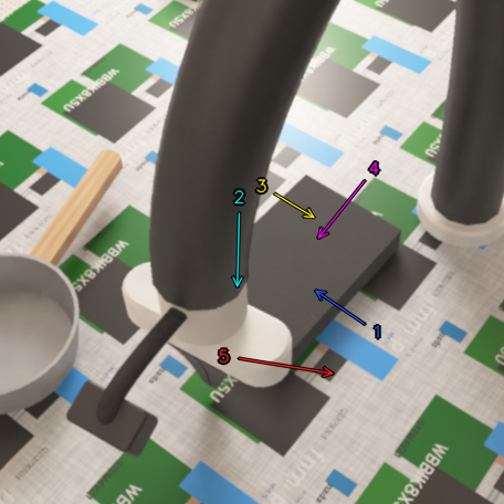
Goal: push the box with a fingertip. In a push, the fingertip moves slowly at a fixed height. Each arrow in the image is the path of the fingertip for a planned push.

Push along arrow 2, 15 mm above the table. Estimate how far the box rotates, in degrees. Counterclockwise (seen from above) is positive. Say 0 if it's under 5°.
21
